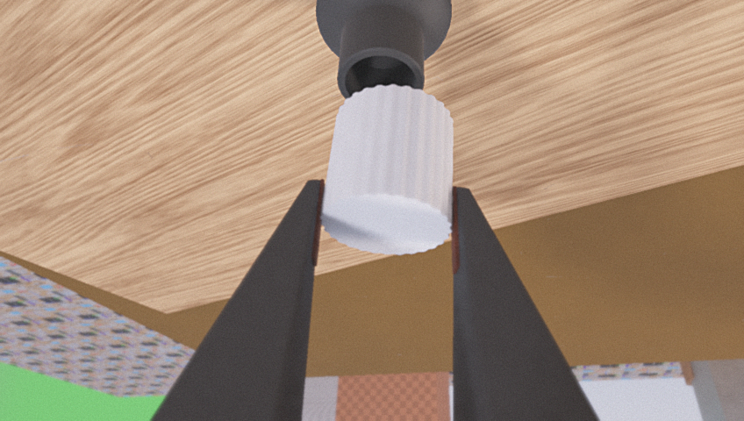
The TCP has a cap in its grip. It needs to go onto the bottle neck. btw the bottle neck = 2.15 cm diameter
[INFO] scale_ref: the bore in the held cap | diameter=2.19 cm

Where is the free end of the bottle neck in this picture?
(380, 84)
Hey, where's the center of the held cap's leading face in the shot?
(394, 125)
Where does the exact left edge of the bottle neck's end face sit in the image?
(338, 82)
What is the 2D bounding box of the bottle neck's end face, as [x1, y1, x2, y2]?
[338, 50, 422, 113]
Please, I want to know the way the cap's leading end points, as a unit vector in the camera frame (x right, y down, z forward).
[0.09, -0.87, 0.48]
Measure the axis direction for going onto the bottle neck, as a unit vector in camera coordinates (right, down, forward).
[0.04, -0.85, 0.53]
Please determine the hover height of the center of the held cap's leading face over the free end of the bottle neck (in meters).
0.012 m
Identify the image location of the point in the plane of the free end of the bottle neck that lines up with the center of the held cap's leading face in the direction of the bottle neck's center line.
(395, 90)
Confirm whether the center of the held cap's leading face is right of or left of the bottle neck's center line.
Right
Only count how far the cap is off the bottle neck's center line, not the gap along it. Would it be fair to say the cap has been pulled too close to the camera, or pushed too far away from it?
pushed
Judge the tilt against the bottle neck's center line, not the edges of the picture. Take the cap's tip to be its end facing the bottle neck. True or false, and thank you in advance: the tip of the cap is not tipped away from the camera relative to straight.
True
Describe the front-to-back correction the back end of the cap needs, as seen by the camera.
Leaning toward the camera
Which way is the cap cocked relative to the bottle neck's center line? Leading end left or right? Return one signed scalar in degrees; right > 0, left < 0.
3
